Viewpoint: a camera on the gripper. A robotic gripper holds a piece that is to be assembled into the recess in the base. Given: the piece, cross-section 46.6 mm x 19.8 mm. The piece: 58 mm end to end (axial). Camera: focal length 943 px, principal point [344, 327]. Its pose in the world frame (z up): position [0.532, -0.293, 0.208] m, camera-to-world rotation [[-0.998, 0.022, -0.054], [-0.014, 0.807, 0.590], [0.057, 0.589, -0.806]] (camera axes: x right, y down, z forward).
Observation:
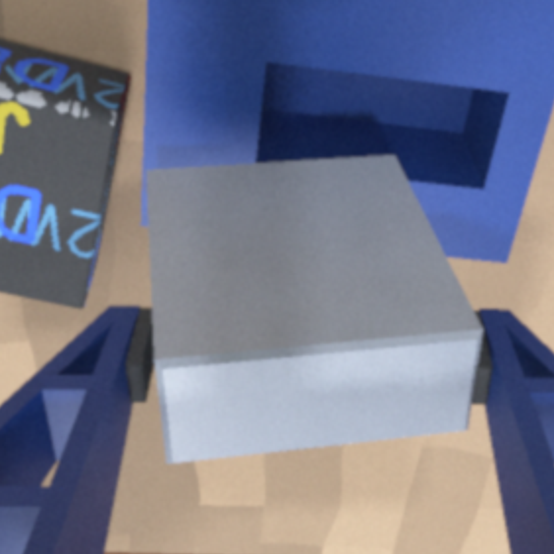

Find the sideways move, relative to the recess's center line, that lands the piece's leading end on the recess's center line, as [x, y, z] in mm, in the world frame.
[-21.8, -8.9, 0.0]
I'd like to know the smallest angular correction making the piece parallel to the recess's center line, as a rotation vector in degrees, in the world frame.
[1, 7, 0]
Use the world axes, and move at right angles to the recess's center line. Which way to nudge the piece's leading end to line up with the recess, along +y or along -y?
-y
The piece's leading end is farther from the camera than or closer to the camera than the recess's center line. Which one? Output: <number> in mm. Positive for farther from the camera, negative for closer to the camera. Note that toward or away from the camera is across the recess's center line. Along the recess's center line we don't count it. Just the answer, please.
+7.0
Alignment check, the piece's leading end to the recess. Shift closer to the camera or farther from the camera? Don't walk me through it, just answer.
Closer
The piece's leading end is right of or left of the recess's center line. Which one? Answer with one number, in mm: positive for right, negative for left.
-22.6
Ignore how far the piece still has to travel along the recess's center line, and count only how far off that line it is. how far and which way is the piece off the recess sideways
22.6 mm left
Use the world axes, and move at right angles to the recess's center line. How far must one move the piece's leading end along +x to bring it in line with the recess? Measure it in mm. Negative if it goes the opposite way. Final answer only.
-21.8
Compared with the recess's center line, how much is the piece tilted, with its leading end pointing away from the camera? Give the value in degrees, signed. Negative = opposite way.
-1
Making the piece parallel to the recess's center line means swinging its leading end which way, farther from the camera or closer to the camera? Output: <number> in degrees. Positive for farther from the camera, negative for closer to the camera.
+1
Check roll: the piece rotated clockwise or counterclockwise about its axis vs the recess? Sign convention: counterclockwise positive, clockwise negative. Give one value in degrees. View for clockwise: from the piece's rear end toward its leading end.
+7
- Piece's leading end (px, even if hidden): [273, 206]
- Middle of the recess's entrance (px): [380, 128]
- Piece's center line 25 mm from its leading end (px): [291, 277]
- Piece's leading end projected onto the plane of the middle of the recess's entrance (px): [273, 170]
